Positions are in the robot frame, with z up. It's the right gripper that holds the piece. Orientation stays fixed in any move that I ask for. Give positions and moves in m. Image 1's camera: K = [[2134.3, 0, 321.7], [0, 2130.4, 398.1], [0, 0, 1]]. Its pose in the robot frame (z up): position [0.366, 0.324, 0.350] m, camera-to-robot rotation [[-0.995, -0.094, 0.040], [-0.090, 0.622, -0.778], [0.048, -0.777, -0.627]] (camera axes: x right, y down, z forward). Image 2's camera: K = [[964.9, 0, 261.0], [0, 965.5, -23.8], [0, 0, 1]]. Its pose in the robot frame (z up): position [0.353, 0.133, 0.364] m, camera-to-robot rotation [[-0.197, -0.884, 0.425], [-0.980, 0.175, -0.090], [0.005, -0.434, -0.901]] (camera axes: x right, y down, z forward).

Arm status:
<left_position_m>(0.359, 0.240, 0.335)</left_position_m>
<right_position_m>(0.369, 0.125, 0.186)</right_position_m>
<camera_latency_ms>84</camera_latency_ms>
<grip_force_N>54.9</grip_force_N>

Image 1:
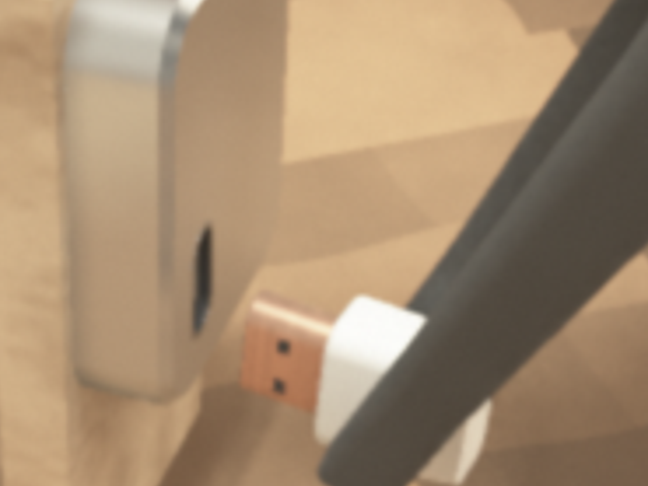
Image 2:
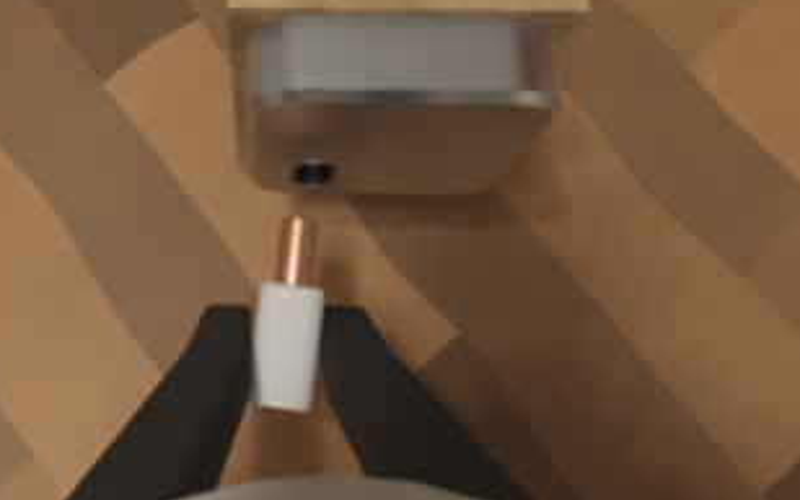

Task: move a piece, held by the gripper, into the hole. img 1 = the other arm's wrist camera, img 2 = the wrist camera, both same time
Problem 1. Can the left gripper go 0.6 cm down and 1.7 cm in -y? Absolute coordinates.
(0.359, 0.223, 0.329)
